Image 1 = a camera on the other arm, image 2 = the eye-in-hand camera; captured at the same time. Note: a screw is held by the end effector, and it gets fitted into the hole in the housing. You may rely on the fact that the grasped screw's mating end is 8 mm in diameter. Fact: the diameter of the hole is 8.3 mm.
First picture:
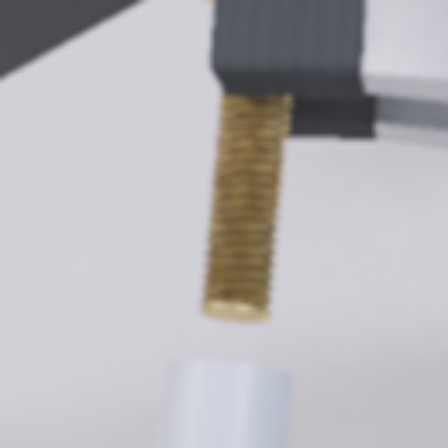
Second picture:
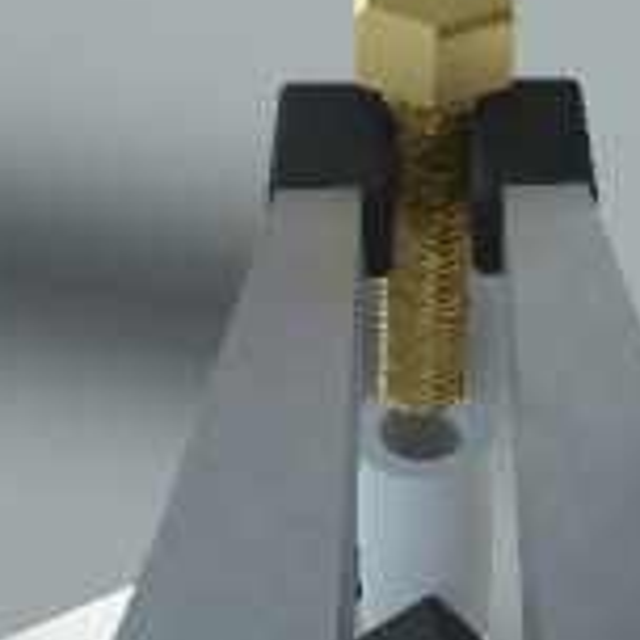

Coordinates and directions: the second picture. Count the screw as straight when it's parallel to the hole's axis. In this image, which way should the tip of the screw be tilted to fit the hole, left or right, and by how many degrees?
Right, 2.2 degrees
